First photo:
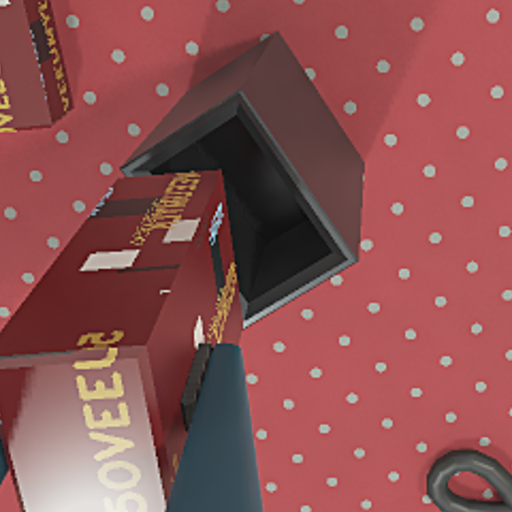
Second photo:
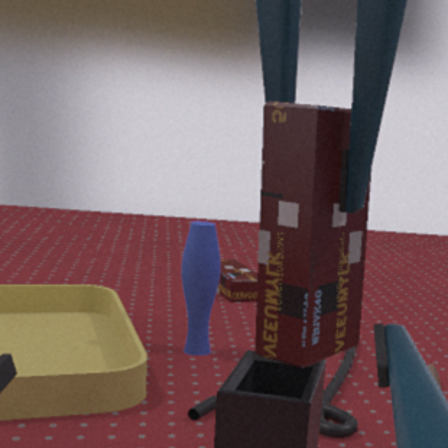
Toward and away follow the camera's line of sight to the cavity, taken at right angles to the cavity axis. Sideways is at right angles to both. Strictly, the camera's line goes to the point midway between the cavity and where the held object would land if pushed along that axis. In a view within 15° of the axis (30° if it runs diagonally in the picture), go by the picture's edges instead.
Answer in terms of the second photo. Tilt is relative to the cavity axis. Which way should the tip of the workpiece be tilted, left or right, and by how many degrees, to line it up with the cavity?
Left, 2 degrees
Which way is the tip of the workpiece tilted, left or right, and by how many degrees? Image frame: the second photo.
Right, 2 degrees
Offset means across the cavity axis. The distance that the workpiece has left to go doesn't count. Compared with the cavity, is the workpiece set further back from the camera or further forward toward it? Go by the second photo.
Further forward
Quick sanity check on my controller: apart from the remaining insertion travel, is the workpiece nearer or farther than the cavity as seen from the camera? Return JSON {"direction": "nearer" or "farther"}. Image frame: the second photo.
{"direction": "nearer"}
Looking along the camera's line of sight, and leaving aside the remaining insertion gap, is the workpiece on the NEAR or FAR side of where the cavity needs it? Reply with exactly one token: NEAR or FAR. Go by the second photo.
NEAR
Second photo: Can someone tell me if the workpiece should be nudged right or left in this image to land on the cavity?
It should be nudged left.
